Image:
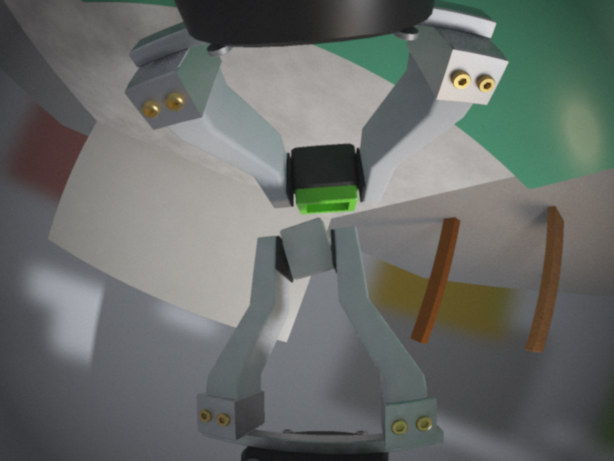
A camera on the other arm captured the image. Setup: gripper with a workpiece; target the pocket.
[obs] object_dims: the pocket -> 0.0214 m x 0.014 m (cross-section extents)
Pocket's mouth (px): [327, 207]
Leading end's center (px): [301, 224]
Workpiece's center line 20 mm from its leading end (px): [314, 268]
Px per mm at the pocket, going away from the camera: 0.6
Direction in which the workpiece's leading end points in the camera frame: [-0.29, -0.94, 0.17]
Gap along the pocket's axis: 9.9 mm
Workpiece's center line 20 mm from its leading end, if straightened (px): [303, 270]
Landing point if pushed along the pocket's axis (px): [301, 203]
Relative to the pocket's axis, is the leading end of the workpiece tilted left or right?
Left
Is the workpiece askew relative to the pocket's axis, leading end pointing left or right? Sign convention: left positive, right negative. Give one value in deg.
14
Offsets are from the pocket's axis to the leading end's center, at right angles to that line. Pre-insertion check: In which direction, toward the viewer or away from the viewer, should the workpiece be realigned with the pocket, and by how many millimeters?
Away from the viewer, 9.2 mm
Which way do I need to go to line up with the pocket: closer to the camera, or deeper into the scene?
Deeper into the scene.
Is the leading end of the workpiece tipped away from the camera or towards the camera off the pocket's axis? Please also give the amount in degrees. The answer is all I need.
Towards, 2 degrees
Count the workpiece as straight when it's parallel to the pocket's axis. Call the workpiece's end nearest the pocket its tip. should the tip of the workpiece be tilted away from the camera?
yes
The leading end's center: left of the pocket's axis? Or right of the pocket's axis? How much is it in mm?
Left, 12.2 mm
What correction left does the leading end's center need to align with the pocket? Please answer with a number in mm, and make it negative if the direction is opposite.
-12.2
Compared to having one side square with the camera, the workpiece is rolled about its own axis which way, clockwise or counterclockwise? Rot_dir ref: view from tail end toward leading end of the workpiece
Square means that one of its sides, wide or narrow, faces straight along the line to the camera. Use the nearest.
Counterclockwise
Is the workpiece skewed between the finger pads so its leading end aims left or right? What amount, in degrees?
Left, 12 degrees
